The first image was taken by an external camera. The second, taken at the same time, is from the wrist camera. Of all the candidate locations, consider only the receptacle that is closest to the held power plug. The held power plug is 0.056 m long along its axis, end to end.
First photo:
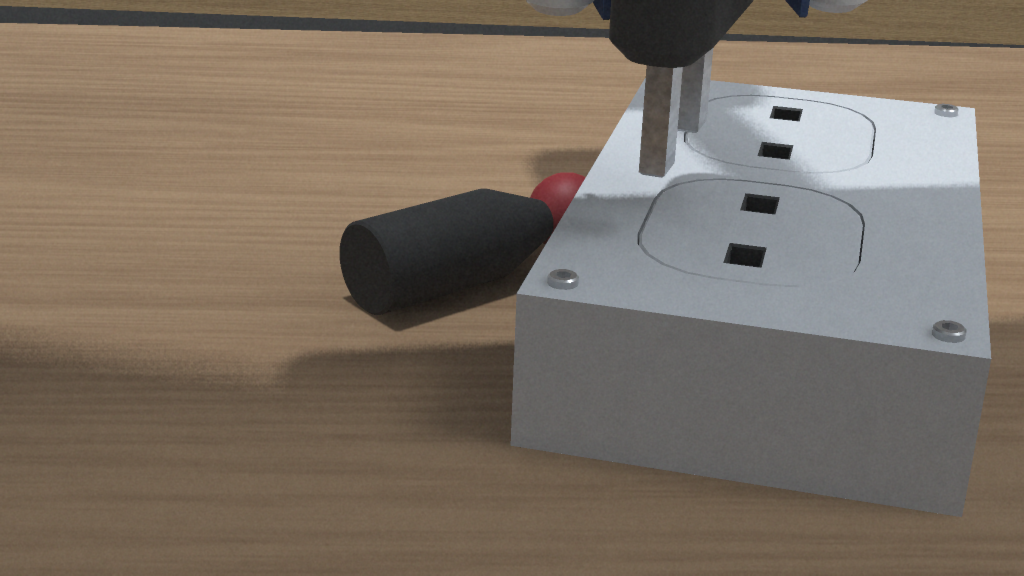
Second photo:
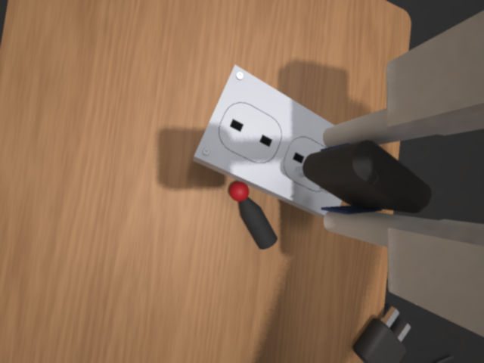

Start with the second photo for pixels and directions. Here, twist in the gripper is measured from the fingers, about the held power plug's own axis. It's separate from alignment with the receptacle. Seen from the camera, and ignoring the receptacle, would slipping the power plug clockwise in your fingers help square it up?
No
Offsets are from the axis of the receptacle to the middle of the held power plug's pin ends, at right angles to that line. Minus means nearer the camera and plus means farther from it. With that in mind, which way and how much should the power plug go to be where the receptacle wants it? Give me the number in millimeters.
+8.9 mm
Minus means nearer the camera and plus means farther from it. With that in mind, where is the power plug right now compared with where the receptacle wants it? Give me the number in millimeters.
-8.9 mm
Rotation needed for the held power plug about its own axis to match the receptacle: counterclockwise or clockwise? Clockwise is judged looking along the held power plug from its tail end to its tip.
counterclockwise
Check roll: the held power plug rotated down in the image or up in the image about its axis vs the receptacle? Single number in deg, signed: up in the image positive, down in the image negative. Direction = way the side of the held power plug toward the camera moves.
5.2
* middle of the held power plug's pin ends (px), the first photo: [674, 147]
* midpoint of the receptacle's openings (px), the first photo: [753, 228]
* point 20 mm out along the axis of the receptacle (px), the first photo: [766, 106]
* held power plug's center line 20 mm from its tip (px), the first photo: [684, 23]
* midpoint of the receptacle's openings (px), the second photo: [311, 164]
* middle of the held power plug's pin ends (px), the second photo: [310, 180]
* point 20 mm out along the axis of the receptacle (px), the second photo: [330, 161]
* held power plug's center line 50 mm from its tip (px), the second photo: [384, 178]
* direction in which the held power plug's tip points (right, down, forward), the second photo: [-0.27, 0.00, 0.96]
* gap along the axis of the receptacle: 10.9 mm
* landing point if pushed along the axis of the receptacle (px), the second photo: [301, 180]
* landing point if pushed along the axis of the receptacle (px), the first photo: [668, 211]
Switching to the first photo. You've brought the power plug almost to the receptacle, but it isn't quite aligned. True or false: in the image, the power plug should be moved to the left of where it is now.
False
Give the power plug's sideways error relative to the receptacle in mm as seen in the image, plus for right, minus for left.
-13.5 mm
